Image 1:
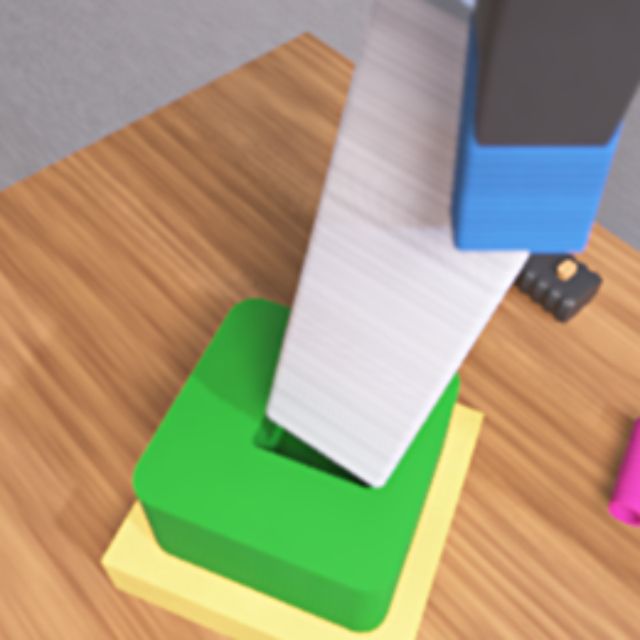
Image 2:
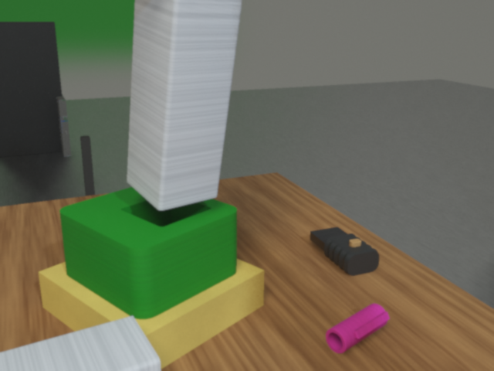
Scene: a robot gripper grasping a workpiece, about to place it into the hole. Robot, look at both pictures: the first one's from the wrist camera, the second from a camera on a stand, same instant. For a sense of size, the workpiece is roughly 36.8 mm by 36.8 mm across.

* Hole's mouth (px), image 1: (334, 411)
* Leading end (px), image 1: (355, 398)
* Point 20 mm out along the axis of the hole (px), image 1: (335, 376)
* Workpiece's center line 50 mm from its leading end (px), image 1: (397, 305)
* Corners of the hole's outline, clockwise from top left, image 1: (301, 342), (413, 381), (371, 491), (249, 444)
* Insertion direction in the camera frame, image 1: [-0.04, 0.66, 0.75]
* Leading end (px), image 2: (171, 188)
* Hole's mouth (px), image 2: (166, 208)
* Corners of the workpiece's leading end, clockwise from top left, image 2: (125, 180), (182, 169), (218, 196), (159, 211)
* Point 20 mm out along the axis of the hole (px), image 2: (164, 175)
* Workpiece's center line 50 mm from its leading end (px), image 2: (179, 101)
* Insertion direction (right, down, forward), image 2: [-0.01, 0.95, 0.31]
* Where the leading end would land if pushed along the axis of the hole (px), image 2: (172, 212)
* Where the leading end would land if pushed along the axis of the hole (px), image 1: (353, 421)
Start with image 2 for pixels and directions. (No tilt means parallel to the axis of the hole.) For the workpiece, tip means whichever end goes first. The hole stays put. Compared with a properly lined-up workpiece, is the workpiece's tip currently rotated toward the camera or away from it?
The tip is rotated 8° away from the camera.
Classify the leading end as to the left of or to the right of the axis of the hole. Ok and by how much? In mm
Right, 3 mm
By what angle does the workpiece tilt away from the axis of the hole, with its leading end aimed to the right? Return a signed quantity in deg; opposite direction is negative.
-6
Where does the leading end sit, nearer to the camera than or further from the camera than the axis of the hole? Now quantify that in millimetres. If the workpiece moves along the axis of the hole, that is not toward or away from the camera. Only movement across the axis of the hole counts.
Nearer, 6 mm
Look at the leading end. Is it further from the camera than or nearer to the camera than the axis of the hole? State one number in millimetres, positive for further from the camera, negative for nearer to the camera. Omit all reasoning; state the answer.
-6
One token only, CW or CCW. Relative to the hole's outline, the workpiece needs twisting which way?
CCW
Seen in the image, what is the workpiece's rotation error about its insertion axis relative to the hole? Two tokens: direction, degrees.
clockwise 9
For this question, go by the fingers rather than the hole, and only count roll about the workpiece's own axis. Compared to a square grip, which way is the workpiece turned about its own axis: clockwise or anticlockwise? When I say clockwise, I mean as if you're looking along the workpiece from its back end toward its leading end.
Clockwise
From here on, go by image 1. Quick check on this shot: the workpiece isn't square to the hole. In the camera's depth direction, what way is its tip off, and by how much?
Away from the camera, 4°
